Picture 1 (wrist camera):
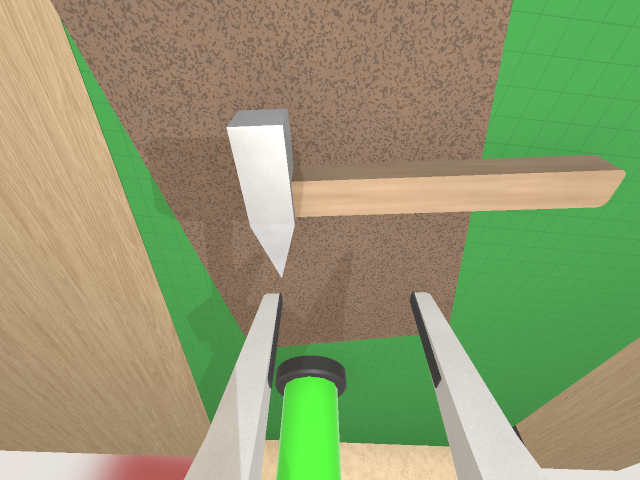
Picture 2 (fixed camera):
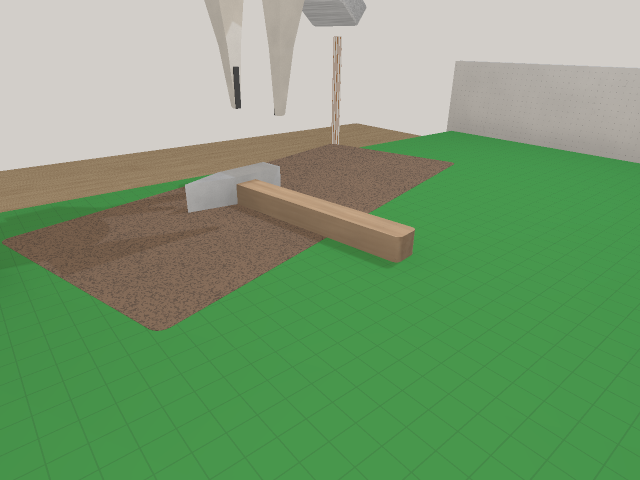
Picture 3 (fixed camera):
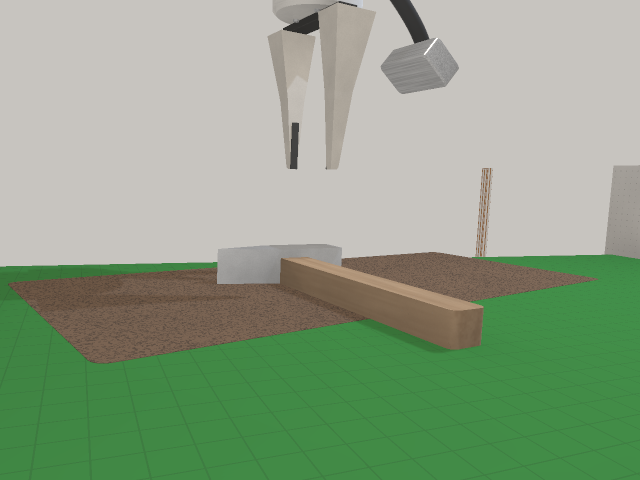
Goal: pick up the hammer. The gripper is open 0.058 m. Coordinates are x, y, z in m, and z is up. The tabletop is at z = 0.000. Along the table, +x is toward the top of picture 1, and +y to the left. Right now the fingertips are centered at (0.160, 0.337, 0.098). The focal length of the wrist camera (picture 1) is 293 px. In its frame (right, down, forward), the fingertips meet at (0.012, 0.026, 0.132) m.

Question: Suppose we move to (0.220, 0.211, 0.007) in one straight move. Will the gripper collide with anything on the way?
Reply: No.
